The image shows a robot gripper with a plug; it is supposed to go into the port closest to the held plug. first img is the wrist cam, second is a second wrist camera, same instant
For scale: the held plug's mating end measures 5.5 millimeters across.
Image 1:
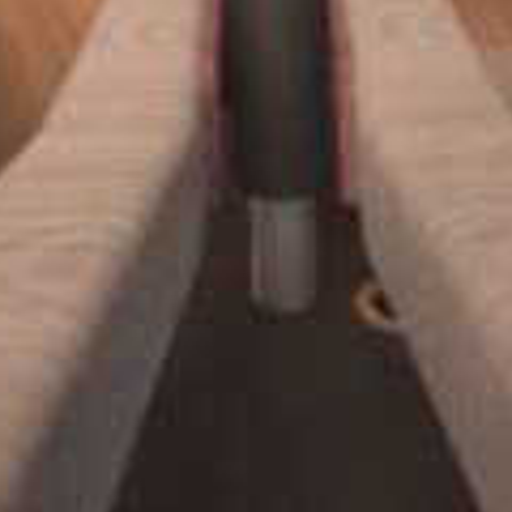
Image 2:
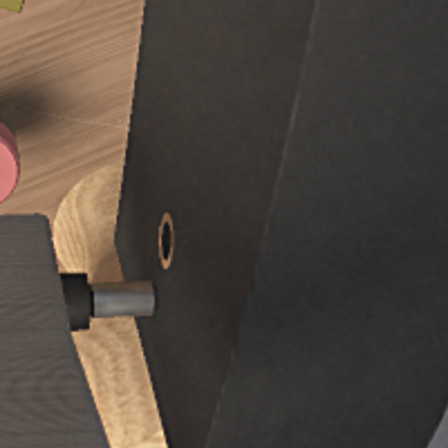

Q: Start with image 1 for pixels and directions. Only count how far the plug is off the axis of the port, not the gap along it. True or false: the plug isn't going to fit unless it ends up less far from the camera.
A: False
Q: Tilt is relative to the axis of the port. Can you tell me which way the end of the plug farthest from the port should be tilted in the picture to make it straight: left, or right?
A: Right
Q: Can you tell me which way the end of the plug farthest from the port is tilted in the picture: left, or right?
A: Left
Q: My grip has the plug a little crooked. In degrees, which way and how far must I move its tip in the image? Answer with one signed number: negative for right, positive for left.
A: 3°
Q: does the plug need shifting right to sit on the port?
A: yes
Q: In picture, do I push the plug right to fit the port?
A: Yes
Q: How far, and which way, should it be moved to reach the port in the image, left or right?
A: 10.3 mm right
